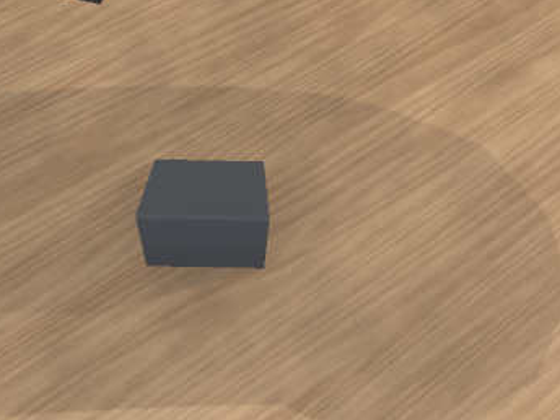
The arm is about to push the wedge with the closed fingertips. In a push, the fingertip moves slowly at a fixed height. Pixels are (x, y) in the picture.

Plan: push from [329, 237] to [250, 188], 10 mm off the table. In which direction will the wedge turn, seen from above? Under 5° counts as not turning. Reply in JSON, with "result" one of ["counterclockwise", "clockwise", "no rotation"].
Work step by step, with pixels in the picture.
In the picture, it goes mostly left.
The center of mass is at [206, 212]. Projected to the push's height, it's at [206, 217].
The push's line passes above the center of mass.
Pushing left, above the center of mass, turns it counterclockwise.
Answer: {"result": "counterclockwise"}
